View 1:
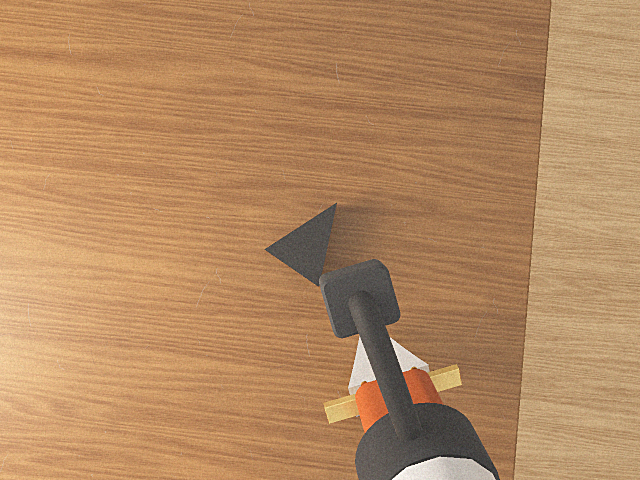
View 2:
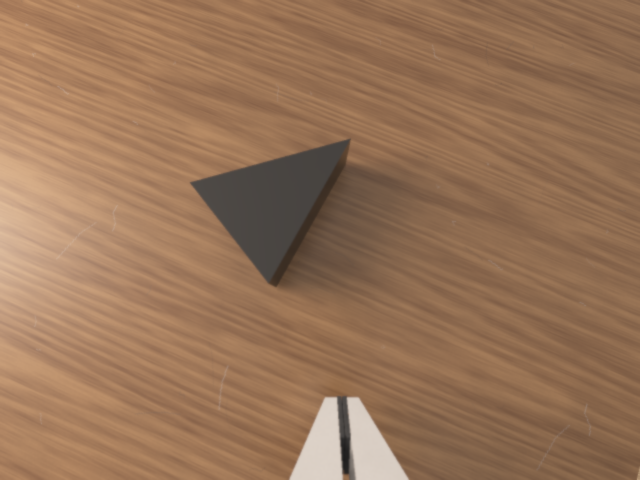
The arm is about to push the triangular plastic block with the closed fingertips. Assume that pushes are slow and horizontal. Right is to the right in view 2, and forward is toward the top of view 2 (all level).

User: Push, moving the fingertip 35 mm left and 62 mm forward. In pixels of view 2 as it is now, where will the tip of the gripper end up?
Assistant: [254, 251]

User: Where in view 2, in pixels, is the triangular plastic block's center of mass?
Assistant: [274, 208]

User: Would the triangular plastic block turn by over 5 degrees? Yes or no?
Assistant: Yes
